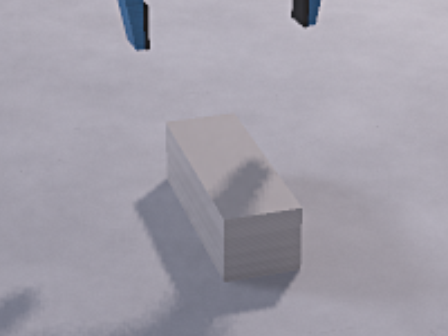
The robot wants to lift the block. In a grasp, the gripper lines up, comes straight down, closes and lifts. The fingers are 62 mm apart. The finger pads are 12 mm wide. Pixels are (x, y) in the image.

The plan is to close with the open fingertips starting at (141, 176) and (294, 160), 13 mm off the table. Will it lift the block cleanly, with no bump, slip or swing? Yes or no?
Yes
